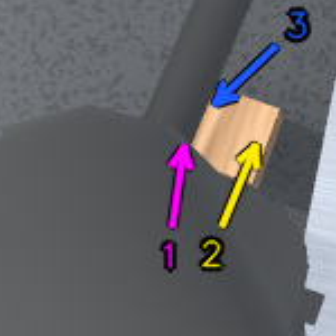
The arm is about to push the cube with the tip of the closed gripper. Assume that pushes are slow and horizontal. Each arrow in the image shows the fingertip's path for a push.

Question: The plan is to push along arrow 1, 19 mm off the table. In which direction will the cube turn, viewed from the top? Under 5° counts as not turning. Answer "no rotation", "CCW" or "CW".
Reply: CW

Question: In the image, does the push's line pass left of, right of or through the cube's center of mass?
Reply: Left of it

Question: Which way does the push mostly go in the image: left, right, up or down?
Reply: up

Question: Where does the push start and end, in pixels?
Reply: From (172, 225) to (183, 147)
